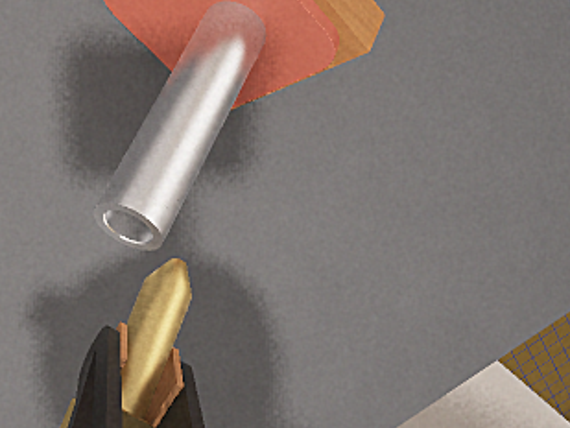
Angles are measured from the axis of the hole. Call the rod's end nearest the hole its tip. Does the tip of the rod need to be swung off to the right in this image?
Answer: Yes.

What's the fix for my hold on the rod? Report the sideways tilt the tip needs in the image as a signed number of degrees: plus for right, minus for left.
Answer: 4.3°

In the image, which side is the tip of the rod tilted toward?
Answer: Left

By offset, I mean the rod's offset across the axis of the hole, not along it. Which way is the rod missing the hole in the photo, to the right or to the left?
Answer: It's missing it to the right.

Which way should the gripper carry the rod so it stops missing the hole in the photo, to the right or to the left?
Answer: It should carry it to the left.

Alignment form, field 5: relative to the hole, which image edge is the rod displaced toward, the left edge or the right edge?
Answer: Right edge

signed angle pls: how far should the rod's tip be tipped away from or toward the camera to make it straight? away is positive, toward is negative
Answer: +6.5°
